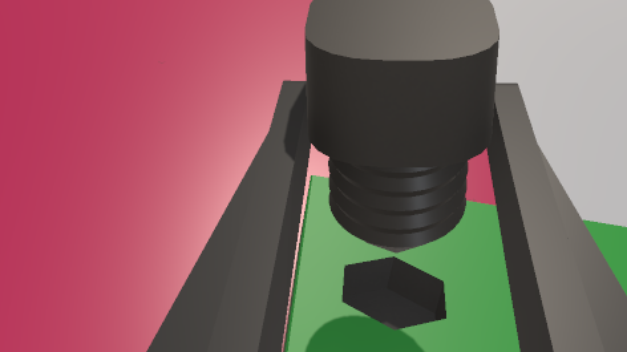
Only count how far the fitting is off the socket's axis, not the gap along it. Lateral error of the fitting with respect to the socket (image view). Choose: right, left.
Left

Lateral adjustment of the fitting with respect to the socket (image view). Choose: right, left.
Right

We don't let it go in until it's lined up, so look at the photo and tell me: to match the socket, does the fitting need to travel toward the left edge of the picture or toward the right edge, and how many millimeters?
Toward the right edge, 2.2 mm

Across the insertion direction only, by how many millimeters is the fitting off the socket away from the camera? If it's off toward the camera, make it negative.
+1.2 mm

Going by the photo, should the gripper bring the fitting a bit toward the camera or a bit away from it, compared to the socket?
A bit toward the camera, 1.2 mm.

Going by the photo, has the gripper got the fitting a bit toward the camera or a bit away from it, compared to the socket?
A bit away from the camera, 1.2 mm.

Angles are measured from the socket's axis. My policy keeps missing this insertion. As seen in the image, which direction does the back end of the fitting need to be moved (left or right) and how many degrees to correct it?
Right, 10 degrees

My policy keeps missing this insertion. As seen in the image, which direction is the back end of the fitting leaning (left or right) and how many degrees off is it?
Left, 10 degrees

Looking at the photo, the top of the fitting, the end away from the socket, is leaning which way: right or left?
left
